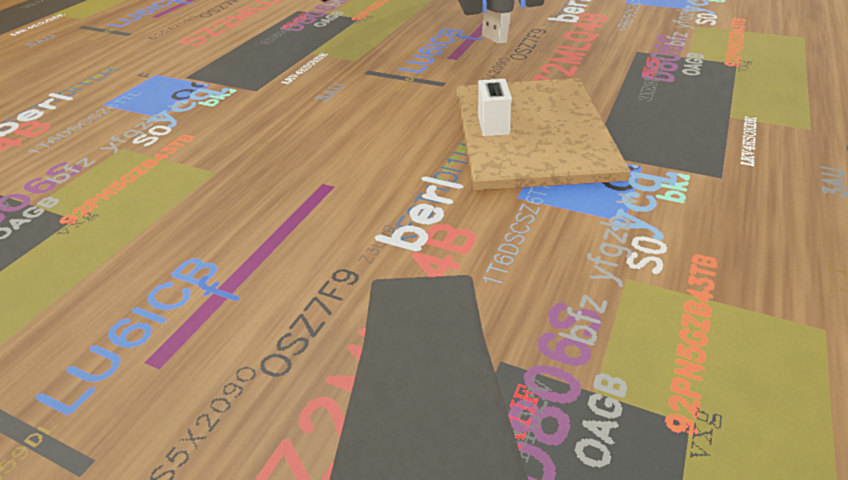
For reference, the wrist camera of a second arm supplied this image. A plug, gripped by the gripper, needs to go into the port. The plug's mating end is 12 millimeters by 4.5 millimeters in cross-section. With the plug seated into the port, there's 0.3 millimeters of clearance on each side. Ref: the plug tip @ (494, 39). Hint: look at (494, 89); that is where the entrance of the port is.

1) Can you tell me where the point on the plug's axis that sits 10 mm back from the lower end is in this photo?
(497, 13)
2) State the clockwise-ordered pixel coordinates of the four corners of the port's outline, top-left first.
(486, 83), (498, 82), (502, 96), (490, 96)
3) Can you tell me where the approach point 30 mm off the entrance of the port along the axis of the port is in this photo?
(496, 18)
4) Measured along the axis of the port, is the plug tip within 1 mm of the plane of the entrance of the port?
no
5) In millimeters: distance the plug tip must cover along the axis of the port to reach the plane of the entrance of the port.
19.5 mm
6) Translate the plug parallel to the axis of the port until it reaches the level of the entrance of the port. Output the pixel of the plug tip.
(492, 83)
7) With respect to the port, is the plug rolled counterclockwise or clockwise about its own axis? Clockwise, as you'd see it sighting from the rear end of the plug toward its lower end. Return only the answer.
counterclockwise
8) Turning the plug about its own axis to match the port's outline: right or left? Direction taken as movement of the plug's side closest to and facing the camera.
left
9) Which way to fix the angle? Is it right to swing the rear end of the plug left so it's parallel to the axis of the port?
yes
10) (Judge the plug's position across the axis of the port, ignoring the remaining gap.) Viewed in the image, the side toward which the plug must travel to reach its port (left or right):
Right
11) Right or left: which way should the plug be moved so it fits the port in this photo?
right
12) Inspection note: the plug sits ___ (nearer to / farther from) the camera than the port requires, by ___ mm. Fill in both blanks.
Farther from, 5.7 mm
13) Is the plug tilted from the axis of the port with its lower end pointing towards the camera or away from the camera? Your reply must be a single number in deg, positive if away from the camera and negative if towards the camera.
-6
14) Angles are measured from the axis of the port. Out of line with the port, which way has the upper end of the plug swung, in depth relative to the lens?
Away from the lens
